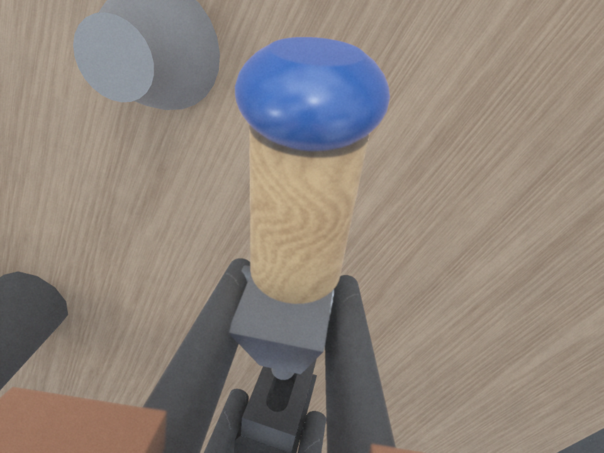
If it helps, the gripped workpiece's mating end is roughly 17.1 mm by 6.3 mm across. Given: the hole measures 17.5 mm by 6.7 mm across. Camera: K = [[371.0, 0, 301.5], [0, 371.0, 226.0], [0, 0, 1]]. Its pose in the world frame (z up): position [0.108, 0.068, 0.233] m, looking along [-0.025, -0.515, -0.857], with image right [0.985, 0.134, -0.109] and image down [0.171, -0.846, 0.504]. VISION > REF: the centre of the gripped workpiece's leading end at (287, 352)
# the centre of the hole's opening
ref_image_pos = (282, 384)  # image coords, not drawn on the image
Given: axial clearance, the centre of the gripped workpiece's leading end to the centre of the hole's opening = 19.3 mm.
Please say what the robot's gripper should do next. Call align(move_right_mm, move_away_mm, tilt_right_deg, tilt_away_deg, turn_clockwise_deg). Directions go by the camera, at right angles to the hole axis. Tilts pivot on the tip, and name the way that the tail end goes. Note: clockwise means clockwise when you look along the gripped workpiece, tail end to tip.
align(0.2, 1.9, 2, 2, 5)

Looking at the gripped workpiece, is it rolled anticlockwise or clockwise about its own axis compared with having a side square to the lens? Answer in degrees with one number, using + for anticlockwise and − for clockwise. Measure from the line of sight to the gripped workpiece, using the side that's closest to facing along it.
-7

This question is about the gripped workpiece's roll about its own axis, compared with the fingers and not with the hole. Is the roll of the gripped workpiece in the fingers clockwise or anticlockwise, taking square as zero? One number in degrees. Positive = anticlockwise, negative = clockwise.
-5

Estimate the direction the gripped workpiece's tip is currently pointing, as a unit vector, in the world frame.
[0.04, -0.99, -0.13]

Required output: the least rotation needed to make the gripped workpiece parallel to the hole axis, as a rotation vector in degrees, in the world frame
[-2, 0, -2]

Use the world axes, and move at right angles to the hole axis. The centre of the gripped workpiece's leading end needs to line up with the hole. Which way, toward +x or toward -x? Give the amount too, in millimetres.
+x, 0.2 mm
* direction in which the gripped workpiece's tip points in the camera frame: [-0.08, 0.78, 0.62]
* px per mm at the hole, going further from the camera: 3.0
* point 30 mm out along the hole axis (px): (293, 322)
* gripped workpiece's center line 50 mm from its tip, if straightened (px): (313, 200)
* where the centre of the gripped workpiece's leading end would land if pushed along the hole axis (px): (281, 390)
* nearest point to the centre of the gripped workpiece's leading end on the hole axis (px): (289, 347)
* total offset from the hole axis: 1.9 mm
